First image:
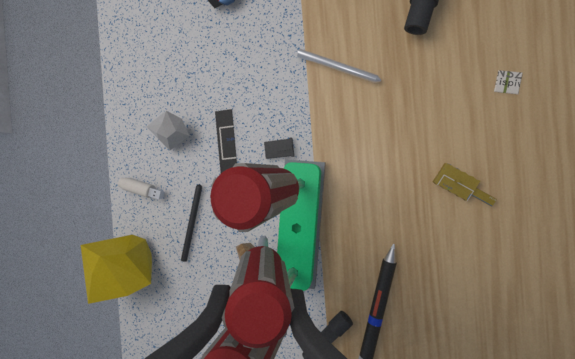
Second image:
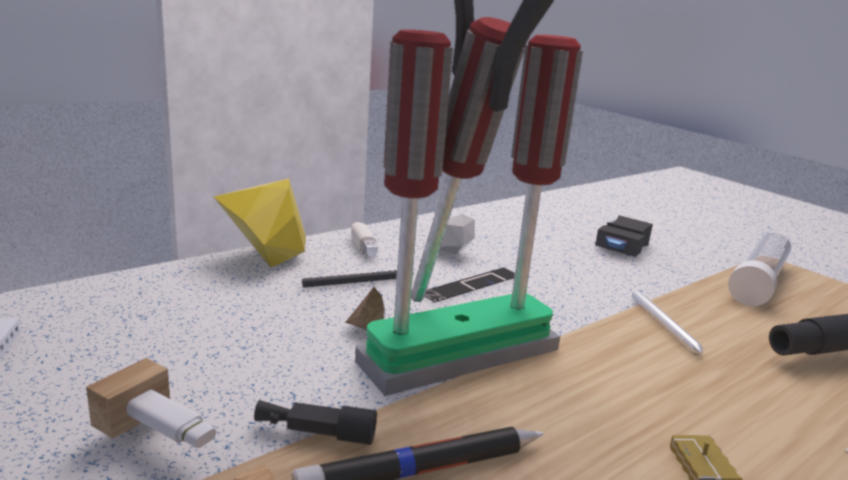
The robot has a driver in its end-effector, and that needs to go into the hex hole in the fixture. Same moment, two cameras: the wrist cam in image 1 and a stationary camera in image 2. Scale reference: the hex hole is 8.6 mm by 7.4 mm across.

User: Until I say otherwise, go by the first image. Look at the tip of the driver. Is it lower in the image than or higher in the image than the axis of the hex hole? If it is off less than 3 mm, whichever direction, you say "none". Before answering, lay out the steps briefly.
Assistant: Leading end at [263, 239], hex hole at [296, 228]
Gap along the axis ≈ 1.0 mm
Pushed straight in, it lands at [263, 239]
Its miss has a component of 12.4 px down in the image
Scale that way ≈ 1.22 px/mm
Offset = 12.4 / 1.22 = 10.2 mm
So: lower
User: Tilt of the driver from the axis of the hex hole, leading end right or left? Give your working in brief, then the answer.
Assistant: Leading end at [263, 239]
50 mm back along its center line: [262, 253]
If it were straight, that would be at [242, 255]
The difference has a component of 18.8 px right
At about 1.43 px/mm, that's 18.8 / 1.43 = 13.1 mm
Its rear end leans asin(13.1 / 50) = 15° that way, so its leading end points left
So: left
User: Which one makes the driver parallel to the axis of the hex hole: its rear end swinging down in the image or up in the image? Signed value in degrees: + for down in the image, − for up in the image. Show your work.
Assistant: Leading end at [263, 239]
50 mm back along its center line: [262, 253]
If it were straight, that would be at [242, 255]
The difference has a component of 1.8 px up in the image
At about 1.48 px/mm, that's 1.8 / 1.48 = 1.2 mm
Its rear end leans asin(1.2 / 50) = 1° that way, so its leading end points down in the image
So: 1
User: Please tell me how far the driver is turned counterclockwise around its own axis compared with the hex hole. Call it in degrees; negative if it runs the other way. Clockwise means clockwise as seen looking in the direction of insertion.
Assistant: -19
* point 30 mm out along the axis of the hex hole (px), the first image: [289, 235]
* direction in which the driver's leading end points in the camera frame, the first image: [-0.06, 0.00, 1.00]
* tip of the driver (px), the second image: [416, 298]
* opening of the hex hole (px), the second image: [462, 317]
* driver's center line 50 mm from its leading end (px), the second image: [440, 222]
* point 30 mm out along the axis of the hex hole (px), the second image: [467, 265]
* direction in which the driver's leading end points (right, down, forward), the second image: [-0.25, 0.81, 0.54]
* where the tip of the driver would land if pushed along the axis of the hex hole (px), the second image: [416, 300]
